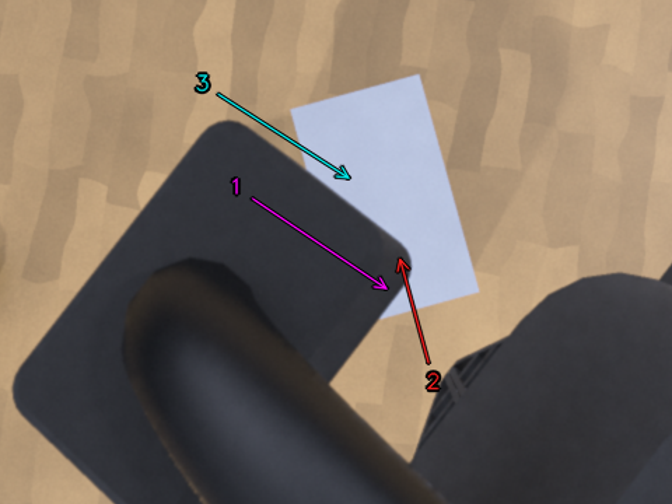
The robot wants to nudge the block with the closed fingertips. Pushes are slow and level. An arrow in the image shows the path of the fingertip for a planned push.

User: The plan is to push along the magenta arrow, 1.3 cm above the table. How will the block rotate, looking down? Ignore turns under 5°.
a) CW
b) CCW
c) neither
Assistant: b
